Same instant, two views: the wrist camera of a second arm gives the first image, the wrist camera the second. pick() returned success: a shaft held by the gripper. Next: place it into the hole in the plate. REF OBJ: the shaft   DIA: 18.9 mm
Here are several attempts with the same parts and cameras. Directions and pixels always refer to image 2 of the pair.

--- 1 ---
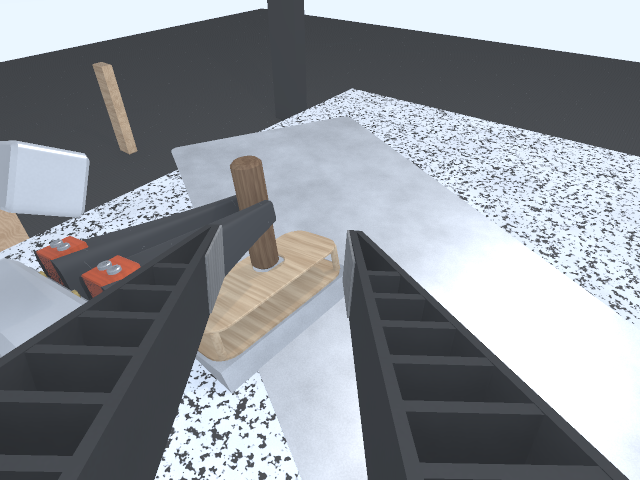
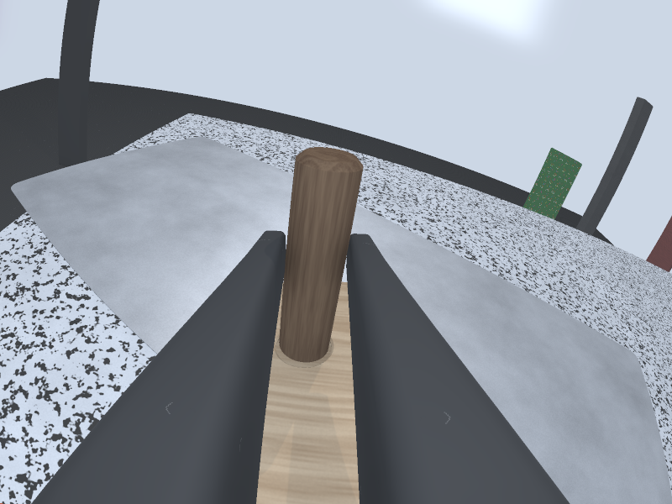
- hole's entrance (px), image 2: [303, 345]
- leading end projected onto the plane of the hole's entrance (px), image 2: [303, 349]
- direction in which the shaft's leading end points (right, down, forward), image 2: [-0.15, 0.85, 0.51]

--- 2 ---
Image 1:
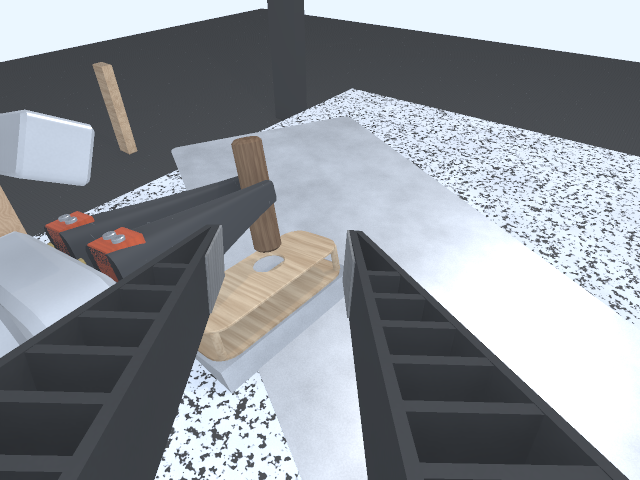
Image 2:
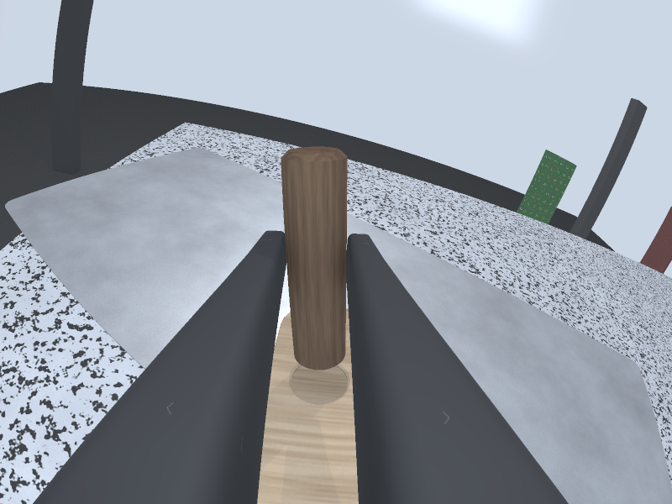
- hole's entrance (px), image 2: [319, 379]
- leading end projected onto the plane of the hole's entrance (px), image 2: [319, 372]
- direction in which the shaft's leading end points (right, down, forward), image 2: [0.00, 0.91, 0.41]

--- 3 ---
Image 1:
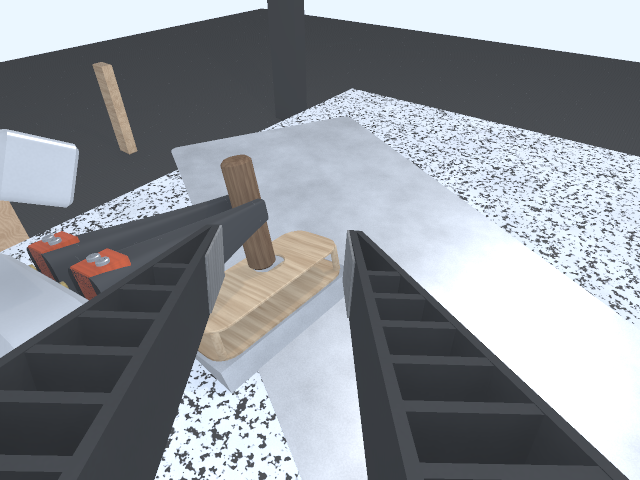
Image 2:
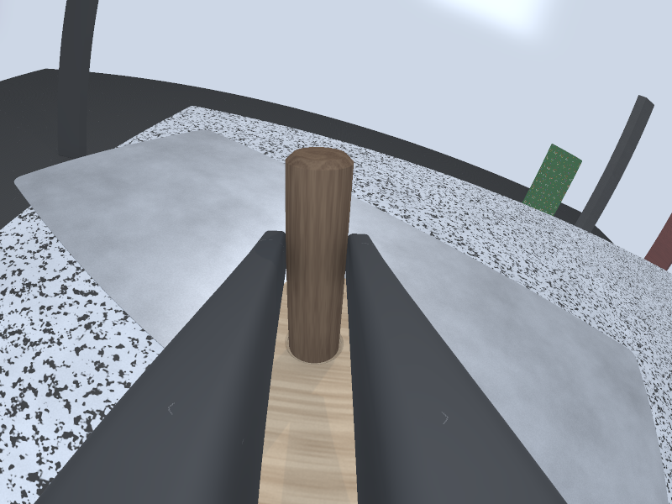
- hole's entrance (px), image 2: [314, 341]
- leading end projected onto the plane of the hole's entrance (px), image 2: [313, 351]
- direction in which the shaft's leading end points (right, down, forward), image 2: [-0.05, 0.86, 0.51]

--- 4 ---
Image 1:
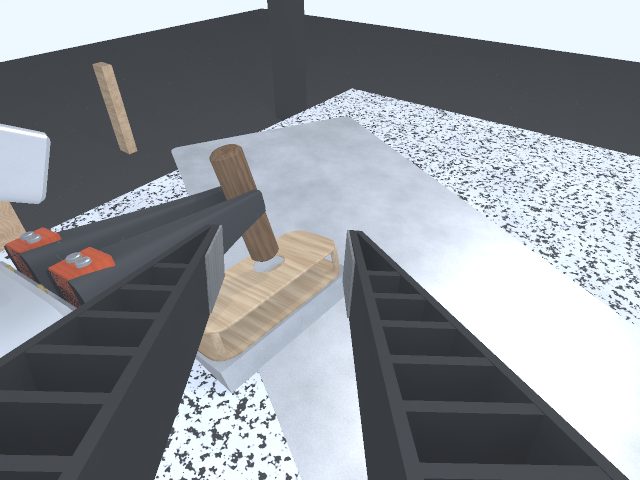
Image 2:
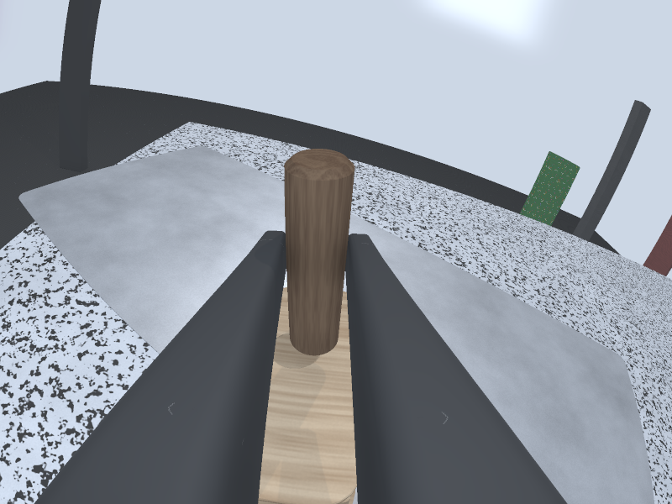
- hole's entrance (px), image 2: [294, 348]
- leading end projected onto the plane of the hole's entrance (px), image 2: [313, 360]
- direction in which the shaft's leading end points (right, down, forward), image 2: [-0.06, 0.79, 0.60]

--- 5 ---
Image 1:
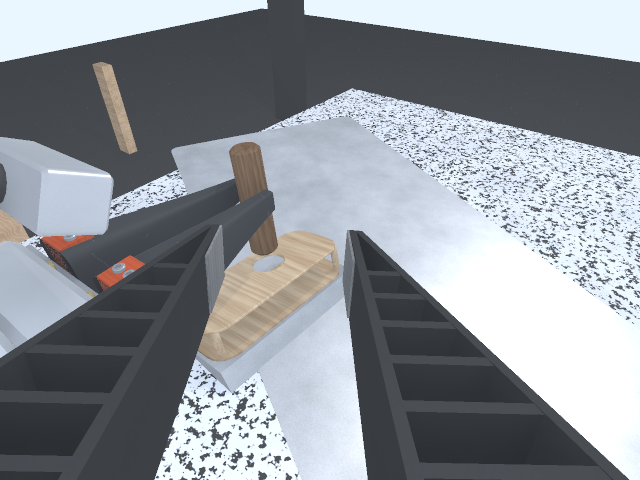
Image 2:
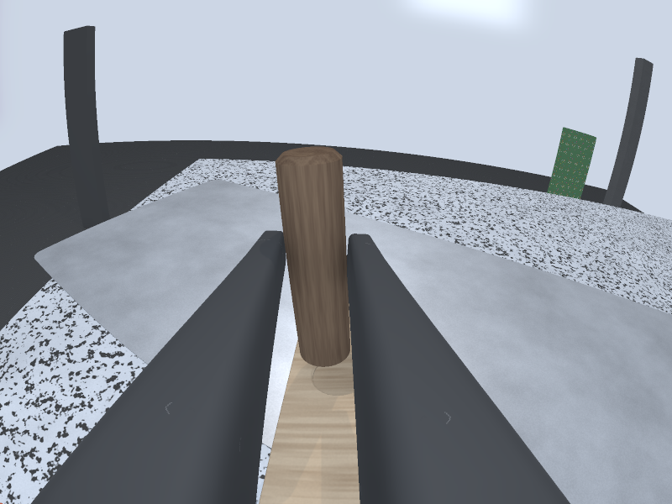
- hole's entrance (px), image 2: [341, 372]
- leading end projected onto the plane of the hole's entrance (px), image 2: [328, 365]
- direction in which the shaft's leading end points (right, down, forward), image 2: [0.05, 0.89, 0.46]

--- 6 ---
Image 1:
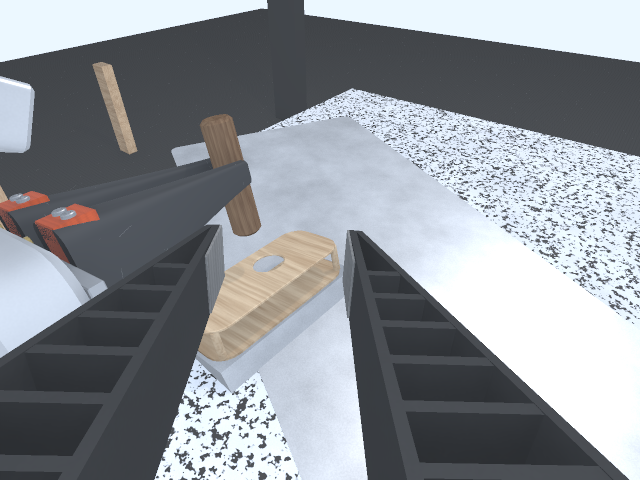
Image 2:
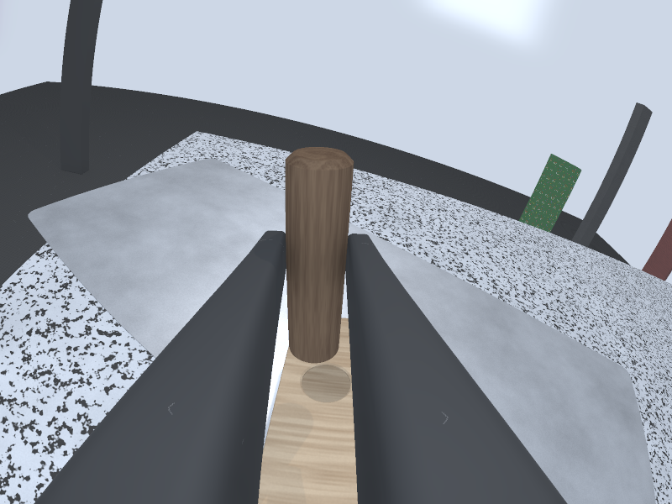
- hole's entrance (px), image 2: [326, 381]
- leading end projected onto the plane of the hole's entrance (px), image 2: [313, 389]
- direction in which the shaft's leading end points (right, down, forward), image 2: [-0.05, 0.86, 0.51]
